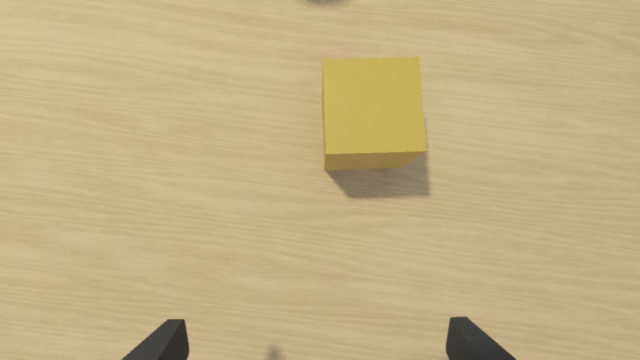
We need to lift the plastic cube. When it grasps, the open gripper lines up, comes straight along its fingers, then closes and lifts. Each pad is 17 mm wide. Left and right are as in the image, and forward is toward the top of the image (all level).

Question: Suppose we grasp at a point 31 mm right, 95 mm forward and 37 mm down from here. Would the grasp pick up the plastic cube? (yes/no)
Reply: yes
